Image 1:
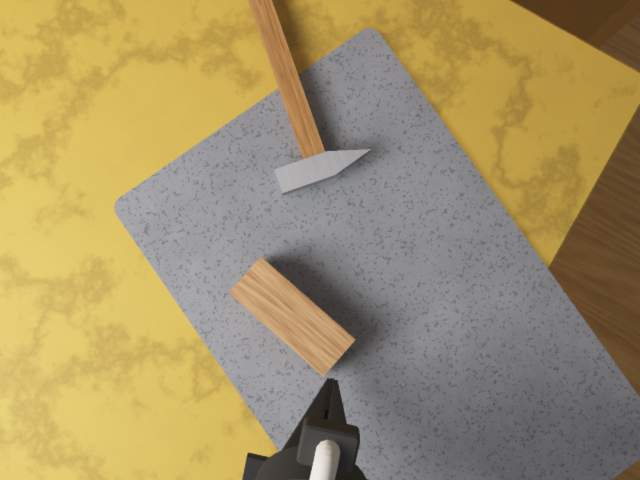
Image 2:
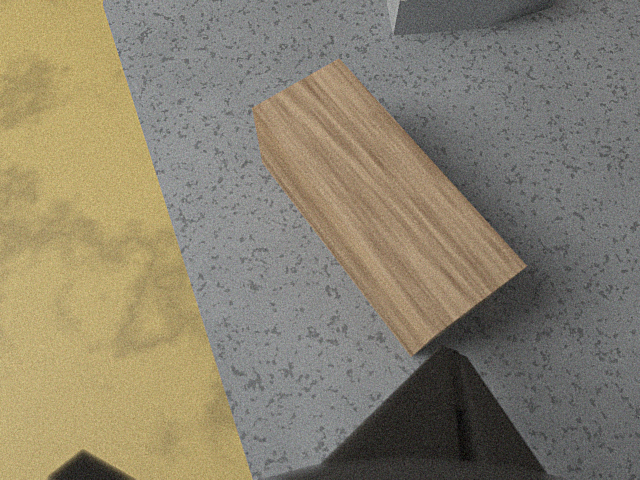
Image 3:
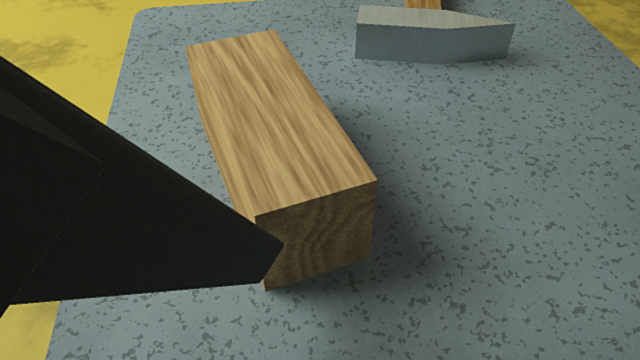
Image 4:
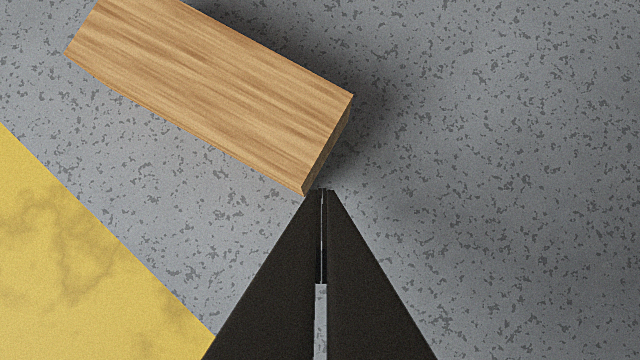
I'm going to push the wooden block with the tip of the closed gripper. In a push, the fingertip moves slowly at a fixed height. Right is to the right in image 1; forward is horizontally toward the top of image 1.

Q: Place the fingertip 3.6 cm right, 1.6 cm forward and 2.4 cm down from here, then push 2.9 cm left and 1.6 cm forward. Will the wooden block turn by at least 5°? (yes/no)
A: no
